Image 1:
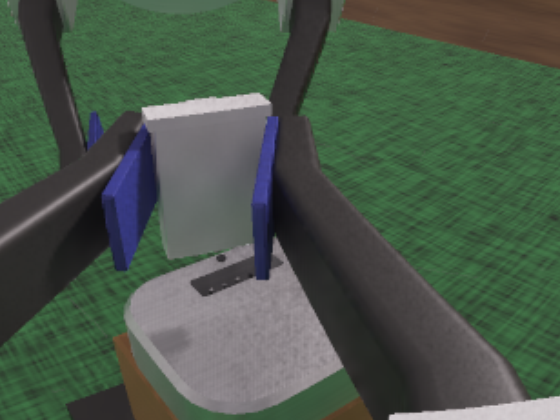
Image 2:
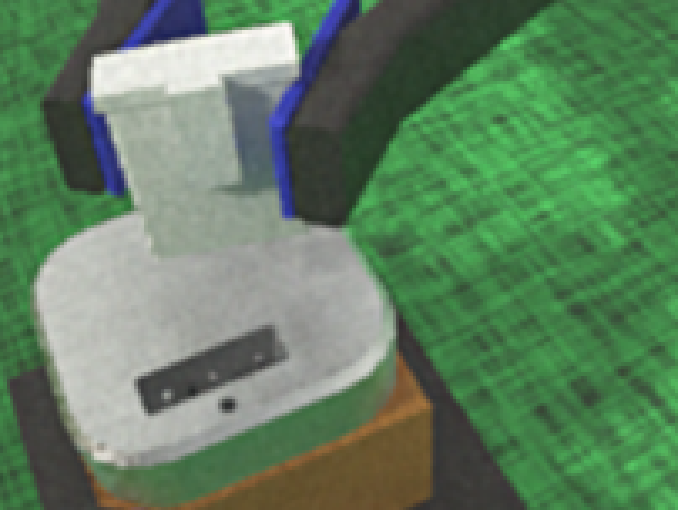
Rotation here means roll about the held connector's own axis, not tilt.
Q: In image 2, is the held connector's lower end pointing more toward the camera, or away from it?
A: away
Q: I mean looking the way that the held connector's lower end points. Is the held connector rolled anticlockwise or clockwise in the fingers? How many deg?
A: 24° anticlockwise
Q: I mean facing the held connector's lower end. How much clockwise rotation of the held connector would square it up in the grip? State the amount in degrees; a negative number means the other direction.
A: -24
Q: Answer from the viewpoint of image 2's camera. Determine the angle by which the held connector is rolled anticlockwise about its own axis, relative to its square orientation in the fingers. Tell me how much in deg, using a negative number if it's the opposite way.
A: 24
